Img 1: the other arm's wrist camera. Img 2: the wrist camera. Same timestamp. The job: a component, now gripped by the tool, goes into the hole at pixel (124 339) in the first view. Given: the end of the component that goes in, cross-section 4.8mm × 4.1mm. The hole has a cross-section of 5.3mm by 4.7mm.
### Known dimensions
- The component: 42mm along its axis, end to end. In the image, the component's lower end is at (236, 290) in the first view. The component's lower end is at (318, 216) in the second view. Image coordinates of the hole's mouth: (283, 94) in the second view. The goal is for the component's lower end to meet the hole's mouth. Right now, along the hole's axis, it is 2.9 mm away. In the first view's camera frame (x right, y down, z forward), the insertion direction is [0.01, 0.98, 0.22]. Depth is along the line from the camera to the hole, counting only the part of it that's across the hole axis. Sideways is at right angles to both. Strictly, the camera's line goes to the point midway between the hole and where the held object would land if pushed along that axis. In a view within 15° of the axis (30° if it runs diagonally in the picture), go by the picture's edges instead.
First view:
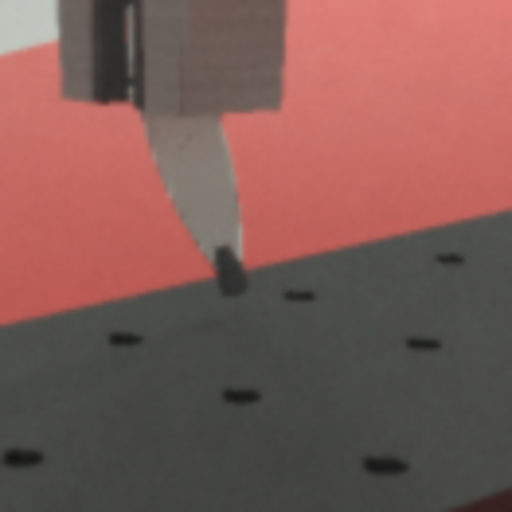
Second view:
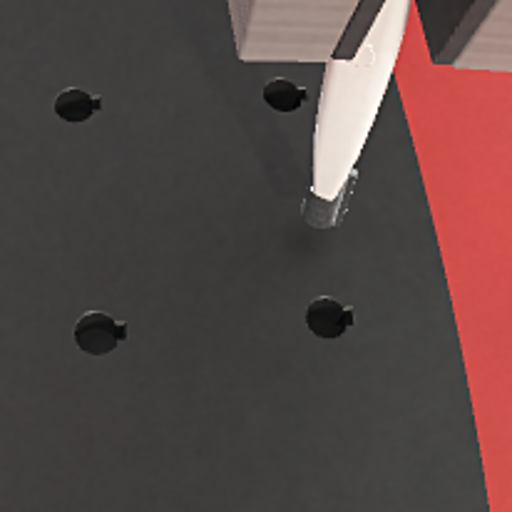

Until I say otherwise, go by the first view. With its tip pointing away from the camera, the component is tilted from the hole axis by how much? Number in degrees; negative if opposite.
6

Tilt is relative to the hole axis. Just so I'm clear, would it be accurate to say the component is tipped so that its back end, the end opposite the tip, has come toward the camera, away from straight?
Yes

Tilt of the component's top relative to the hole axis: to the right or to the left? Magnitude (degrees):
left, 16°

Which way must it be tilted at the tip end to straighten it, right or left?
left

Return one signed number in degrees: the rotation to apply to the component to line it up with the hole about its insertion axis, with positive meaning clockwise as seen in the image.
-30

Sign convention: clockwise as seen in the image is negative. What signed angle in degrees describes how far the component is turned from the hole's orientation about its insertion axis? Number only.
-30

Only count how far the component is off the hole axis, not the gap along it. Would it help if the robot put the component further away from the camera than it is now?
No

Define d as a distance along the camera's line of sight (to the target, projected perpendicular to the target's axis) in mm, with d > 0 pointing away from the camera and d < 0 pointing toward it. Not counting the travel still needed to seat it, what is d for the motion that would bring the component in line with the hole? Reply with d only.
-10
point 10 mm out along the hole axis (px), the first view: (122, 265)
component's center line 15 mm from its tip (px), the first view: (204, 191)
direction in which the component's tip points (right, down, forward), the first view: [0.28, 0.90, 0.32]
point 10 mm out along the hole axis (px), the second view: (297, 44)
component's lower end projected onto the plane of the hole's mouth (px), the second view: (312, 228)
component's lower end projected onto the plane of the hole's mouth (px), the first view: (236, 311)

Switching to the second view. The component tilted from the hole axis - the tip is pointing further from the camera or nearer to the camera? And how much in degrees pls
nearer, 17°

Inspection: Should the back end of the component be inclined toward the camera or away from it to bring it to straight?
The back end should be inclined 17° toward the camera.
